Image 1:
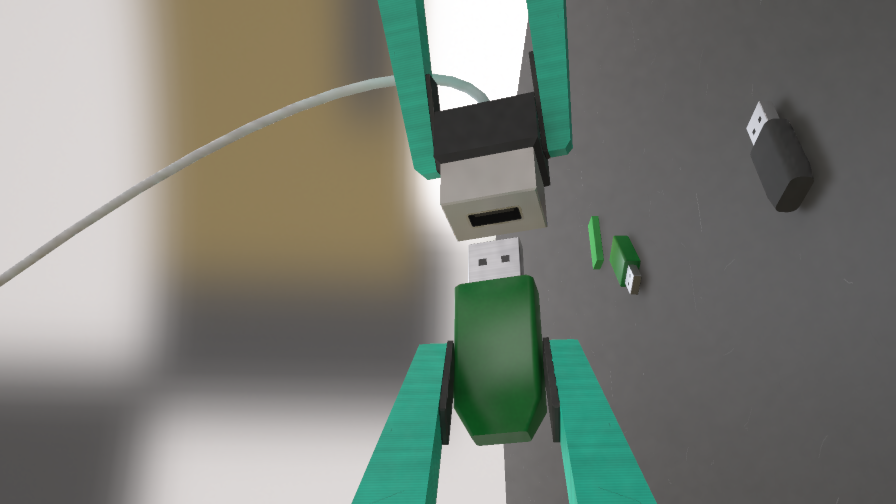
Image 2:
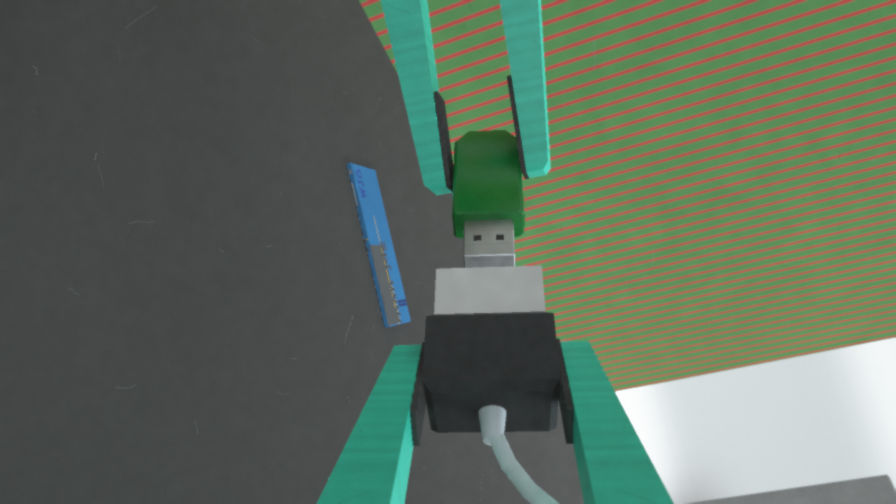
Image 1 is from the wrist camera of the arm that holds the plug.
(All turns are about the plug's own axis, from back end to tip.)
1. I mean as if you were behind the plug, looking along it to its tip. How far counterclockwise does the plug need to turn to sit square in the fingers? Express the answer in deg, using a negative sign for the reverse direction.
-11
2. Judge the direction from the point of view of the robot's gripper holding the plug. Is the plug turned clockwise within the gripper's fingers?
no
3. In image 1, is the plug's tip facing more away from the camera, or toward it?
away
